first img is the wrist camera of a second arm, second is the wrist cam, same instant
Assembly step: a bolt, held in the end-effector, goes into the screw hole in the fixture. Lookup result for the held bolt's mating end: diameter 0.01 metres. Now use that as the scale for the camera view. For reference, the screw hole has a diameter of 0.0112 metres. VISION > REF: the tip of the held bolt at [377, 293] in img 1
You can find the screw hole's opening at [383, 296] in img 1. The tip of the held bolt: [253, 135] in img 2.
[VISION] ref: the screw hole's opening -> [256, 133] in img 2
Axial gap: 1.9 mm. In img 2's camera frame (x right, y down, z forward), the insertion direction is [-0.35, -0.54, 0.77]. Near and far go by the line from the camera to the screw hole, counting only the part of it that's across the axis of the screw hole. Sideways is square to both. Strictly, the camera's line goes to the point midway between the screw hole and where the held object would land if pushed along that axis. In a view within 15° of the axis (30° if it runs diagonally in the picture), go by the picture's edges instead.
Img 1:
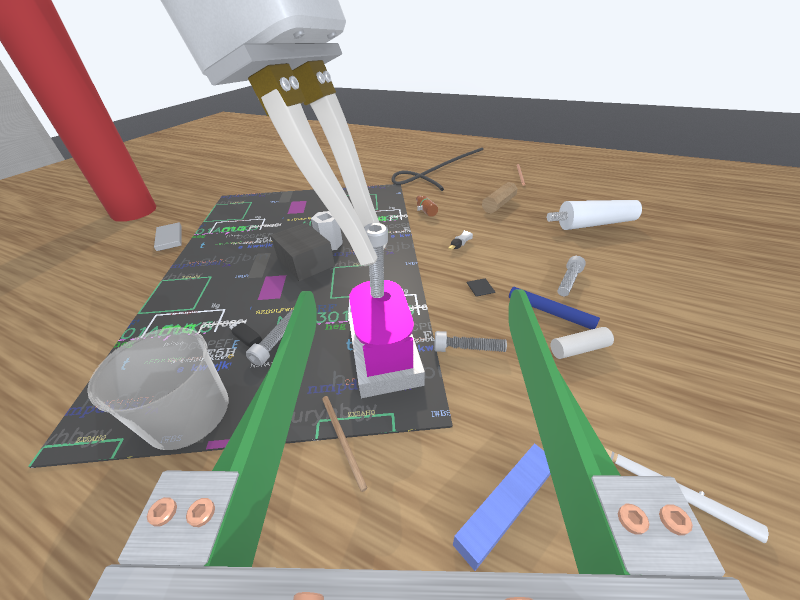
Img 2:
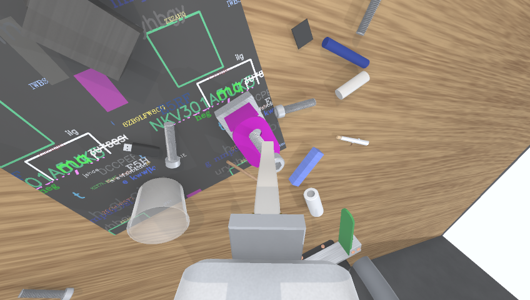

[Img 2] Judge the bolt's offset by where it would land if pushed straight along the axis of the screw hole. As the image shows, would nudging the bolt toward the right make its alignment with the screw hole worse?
No

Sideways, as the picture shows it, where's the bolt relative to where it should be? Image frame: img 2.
Too far left

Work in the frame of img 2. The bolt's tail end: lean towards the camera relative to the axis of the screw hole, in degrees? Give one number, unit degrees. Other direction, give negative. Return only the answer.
-1

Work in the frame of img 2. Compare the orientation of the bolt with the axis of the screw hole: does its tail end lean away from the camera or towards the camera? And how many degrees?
away, 1 deg

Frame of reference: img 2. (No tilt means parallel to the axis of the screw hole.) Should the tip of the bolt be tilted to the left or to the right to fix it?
The tip should be tilted to the right.
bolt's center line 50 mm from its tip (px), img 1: [375, 232]
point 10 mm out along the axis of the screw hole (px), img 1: [382, 285]
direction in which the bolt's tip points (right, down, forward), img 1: [-0.02, 0.75, 0.66]
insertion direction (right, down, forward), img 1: [0.03, 0.76, 0.65]
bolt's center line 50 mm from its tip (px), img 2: [275, 164]
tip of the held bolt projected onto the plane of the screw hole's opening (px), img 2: [252, 134]
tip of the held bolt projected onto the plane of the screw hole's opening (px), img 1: [377, 295]

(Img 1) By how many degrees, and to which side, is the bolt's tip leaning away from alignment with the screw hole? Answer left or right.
3 degrees, left

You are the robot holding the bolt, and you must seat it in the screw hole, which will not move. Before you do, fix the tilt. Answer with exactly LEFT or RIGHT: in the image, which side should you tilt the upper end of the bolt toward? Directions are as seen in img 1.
LEFT
